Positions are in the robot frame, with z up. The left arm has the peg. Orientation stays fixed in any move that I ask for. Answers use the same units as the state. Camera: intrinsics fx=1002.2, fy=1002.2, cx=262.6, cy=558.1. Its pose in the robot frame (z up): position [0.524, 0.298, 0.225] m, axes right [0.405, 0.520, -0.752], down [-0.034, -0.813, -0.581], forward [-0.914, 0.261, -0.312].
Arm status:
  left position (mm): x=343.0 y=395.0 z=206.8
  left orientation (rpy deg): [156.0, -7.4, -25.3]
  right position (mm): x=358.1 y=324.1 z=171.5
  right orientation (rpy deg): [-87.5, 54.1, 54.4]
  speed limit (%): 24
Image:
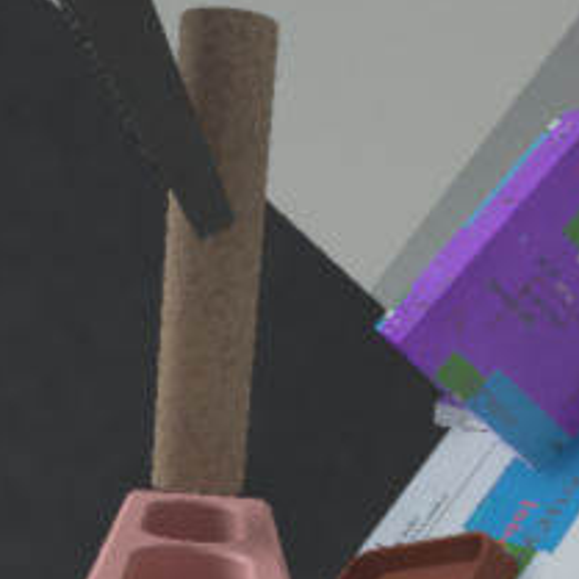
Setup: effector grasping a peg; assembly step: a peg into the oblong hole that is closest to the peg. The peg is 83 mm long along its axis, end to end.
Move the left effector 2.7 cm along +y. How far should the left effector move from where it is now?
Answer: x=0.0 y=27.0 z=0.0
